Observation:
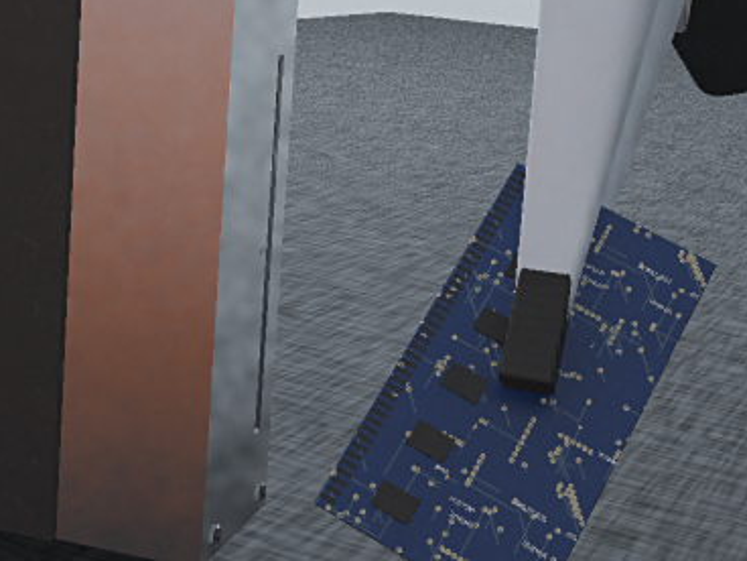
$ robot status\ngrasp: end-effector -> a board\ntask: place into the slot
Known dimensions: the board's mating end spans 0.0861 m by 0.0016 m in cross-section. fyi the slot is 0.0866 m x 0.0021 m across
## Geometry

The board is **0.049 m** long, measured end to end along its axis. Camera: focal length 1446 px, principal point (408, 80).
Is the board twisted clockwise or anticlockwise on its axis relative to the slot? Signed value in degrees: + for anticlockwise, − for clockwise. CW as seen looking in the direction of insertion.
-38
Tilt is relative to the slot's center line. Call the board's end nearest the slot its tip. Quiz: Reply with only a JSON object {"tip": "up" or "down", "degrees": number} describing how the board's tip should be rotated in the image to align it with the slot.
{"tip": "down", "degrees": 20}
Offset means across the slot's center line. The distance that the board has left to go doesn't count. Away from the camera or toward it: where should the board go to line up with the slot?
Away from it
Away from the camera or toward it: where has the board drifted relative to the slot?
Toward it
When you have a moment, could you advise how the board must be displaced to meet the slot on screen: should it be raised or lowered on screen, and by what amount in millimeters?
Raised, 12 mm
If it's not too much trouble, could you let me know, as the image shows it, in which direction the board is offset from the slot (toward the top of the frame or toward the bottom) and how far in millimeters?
Toward the bottom of the frame, 12 mm
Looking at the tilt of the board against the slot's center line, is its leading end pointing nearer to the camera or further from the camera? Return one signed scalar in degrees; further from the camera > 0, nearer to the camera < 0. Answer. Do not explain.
-4
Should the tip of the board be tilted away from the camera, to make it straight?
Yes
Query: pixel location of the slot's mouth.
(269, 246)
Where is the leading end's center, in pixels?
(421, 323)
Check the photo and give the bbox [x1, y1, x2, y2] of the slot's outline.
[256, 64, 282, 424]
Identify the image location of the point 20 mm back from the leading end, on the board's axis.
(504, 369)
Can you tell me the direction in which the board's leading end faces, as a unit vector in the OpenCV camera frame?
[-0.87, -0.44, 0.24]
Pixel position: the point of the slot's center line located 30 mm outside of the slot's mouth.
(395, 264)
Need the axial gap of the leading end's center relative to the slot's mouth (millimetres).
41
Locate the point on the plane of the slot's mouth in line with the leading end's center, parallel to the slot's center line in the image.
(244, 295)
